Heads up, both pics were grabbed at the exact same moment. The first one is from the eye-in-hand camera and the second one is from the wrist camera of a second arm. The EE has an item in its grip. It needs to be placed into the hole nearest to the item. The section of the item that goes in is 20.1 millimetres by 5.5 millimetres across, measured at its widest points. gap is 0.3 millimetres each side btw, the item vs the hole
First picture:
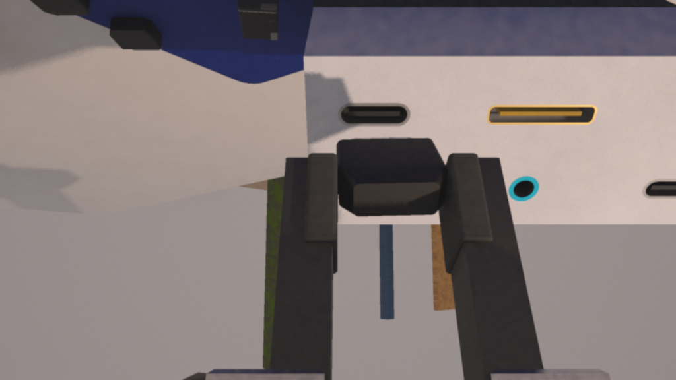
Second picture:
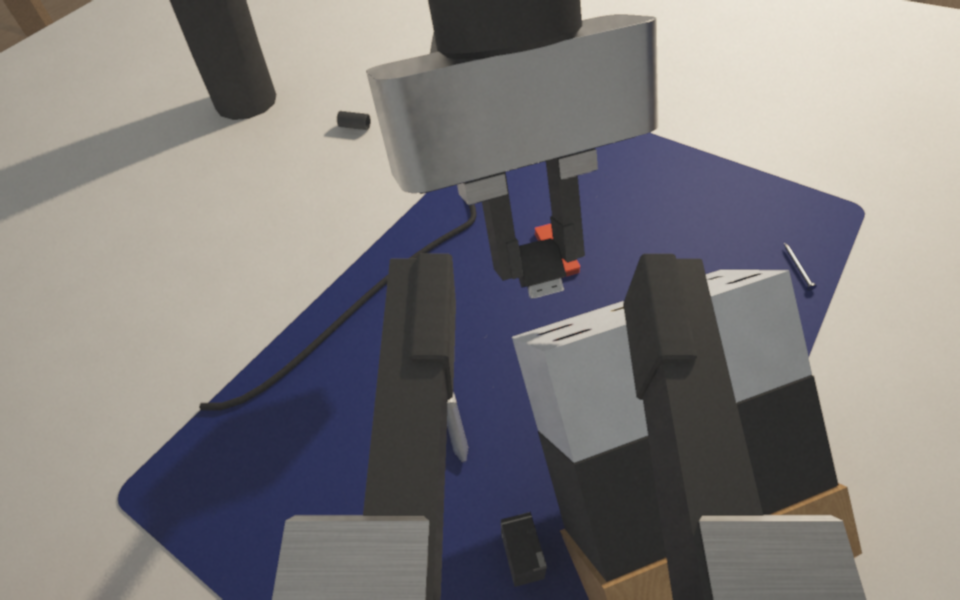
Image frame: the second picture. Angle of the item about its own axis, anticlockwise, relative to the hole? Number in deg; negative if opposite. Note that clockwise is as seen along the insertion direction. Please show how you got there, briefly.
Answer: Across its tip, its midline runs from (530, 298) to (563, 290)
Matched to the hole, that would run from (530, 298) to (563, 290)
So it's rolled about 0°
Answer: 0
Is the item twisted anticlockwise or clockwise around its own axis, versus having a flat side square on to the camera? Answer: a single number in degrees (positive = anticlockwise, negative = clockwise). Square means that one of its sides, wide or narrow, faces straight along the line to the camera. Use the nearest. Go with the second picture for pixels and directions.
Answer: +17
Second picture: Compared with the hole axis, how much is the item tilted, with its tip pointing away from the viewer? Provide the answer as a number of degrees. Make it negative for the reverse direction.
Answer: -6
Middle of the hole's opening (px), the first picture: (374, 114)
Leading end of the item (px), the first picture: (381, 146)
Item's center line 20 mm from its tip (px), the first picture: (390, 179)
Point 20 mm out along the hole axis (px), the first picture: (377, 145)
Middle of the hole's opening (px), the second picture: (555, 329)
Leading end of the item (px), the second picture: (547, 294)
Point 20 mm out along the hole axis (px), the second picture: (545, 295)
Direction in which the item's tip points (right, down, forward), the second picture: [0.25, 0.97, 0.01]
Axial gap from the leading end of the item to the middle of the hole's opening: 20.5 mm
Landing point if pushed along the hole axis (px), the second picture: (556, 329)
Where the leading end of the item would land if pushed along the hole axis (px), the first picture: (377, 114)
